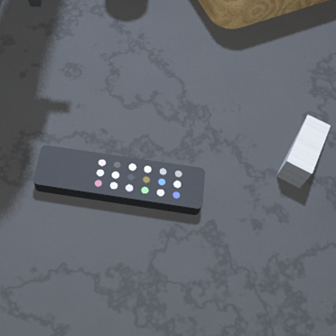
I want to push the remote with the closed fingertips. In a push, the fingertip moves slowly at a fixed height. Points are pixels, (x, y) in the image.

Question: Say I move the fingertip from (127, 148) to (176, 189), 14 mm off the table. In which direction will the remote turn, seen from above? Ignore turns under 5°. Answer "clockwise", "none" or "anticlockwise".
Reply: clockwise
